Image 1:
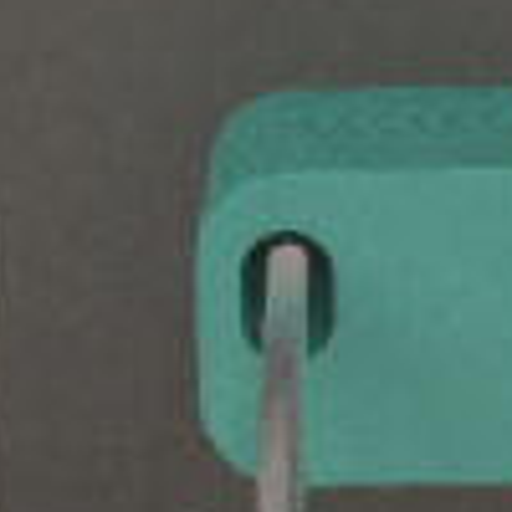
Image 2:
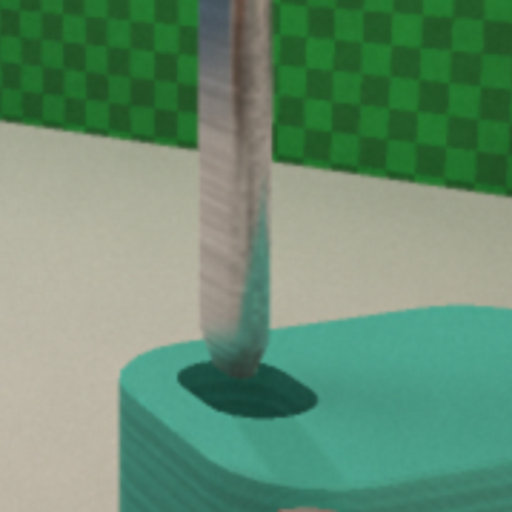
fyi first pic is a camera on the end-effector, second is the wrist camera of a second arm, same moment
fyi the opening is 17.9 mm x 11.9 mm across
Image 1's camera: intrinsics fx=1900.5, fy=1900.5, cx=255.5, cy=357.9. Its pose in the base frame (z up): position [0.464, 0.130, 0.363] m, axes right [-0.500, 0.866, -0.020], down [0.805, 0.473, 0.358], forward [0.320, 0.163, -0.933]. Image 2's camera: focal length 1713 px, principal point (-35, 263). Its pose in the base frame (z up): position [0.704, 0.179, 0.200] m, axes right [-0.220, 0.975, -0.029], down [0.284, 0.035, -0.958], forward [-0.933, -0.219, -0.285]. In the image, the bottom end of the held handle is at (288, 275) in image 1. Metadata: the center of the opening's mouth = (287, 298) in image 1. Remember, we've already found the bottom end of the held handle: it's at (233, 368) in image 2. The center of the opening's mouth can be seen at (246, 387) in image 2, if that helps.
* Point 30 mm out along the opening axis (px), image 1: (286, 386)
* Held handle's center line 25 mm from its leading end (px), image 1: (286, 343)
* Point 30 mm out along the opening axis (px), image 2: (251, 107)
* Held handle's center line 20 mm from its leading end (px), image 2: (234, 186)
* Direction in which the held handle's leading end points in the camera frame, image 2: [0.04, 0.96, 0.28]
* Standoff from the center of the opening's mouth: 1.0 mm
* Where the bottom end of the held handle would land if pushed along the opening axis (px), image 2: (233, 377)
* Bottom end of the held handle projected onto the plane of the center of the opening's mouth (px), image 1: (288, 273)
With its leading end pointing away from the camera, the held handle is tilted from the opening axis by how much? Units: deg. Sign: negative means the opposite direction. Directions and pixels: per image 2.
-0.2
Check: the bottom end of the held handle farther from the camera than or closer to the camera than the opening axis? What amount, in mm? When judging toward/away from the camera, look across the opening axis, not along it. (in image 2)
3.1 mm farther
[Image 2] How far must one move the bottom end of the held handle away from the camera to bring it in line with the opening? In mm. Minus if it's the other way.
-3.1
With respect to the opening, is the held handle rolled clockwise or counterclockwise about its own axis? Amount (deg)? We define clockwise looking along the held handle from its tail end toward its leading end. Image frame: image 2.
0.0°
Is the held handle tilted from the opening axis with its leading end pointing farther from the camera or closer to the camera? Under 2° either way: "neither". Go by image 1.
neither
